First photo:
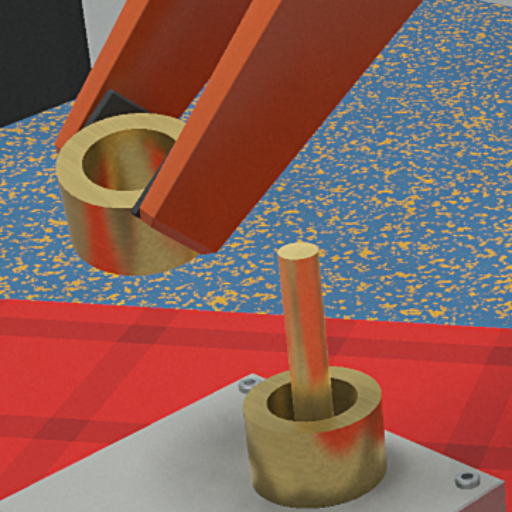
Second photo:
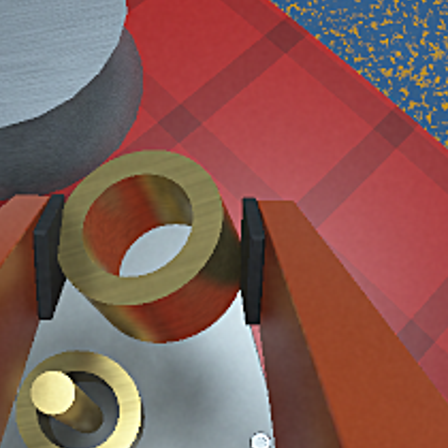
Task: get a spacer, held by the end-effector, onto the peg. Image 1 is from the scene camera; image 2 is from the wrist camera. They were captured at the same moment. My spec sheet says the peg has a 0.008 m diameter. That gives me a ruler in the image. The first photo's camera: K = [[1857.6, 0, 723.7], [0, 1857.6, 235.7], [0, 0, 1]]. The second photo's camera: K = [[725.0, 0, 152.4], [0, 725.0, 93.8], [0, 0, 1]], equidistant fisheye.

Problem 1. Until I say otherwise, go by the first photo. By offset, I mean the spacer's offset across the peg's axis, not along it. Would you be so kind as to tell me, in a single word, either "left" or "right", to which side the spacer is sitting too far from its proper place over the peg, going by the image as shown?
left

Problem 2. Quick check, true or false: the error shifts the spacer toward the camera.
False

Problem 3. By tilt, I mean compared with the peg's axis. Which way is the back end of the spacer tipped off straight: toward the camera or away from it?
The back end is tipped toward the camera.
